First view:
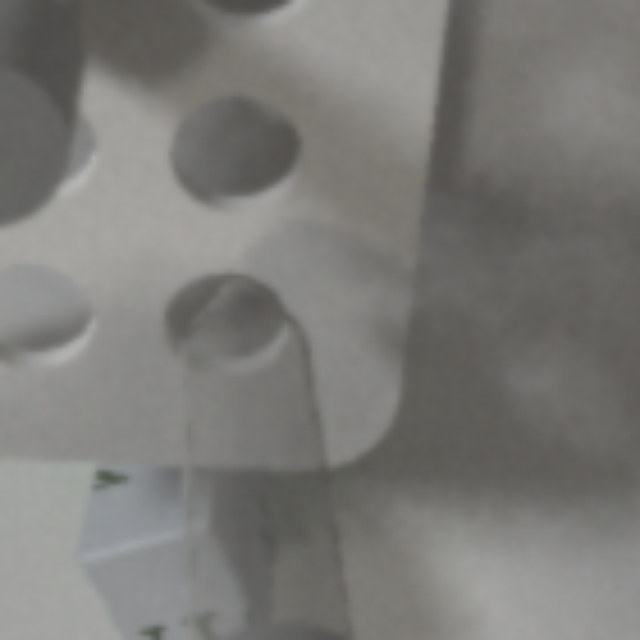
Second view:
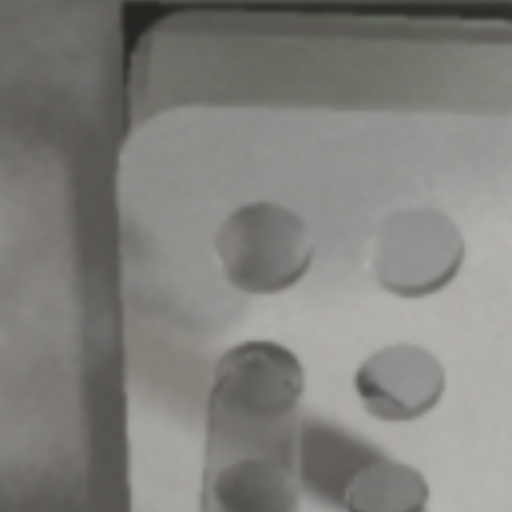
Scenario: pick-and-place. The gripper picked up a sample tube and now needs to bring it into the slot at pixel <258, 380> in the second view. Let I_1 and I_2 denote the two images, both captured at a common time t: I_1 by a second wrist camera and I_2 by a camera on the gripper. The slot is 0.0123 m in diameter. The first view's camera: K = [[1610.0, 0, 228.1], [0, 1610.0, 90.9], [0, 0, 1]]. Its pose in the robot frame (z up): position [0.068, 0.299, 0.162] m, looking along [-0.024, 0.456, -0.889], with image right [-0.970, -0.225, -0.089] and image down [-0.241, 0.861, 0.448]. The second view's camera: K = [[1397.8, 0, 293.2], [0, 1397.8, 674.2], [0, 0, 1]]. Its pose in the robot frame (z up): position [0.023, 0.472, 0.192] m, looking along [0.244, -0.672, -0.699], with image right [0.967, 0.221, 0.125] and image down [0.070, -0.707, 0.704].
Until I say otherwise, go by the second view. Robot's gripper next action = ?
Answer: Tilt the sample tube's tail end 2.6 degrees to the right, pivoting on its tip. Move the sample tube 8.9 mm away from the viewer. Then push it straight in.
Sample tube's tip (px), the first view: (238, 291)
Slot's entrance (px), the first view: (236, 155)
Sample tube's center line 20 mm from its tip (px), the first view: (251, 430)
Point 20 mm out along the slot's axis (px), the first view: (237, 275)
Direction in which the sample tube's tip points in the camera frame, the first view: [-0.04, -0.44, 0.90]
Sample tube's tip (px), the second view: (256, 360)
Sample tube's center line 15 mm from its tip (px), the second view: (253, 432)
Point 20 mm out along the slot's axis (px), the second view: (261, 470)
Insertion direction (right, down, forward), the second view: [-0.04, -0.71, 0.71]
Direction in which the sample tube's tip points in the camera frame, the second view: [0.01, -0.72, 0.69]
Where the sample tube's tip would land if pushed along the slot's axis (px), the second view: (255, 322)
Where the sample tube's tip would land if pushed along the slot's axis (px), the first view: (238, 237)
